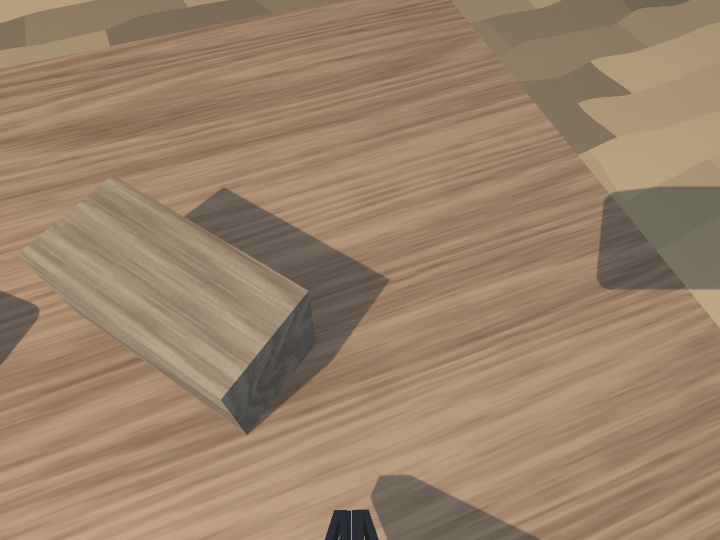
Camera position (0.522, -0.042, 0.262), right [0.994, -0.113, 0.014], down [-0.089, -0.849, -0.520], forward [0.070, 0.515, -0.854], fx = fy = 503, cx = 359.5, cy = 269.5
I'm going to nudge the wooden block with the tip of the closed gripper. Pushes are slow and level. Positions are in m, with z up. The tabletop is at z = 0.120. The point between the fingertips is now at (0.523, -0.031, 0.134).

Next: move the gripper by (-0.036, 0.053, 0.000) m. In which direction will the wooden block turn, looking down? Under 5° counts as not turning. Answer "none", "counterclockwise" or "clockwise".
none

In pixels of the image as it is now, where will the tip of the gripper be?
(204, 325)
